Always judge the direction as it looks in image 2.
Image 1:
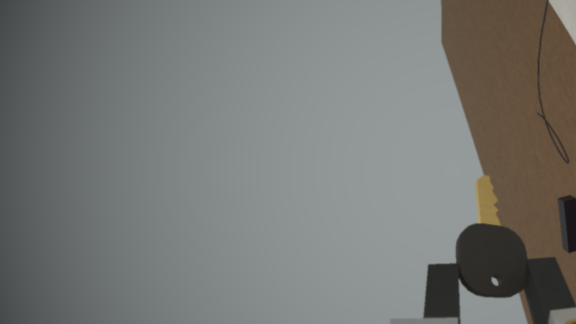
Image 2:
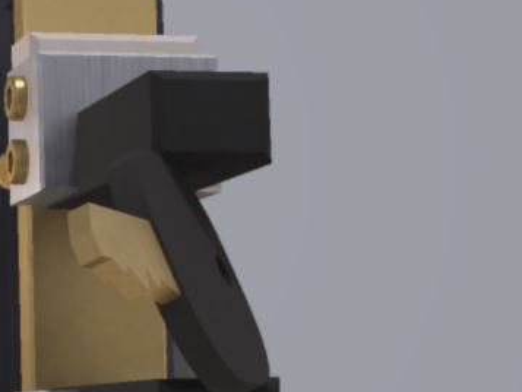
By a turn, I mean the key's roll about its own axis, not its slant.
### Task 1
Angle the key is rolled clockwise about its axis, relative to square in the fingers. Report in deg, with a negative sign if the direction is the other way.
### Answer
-22
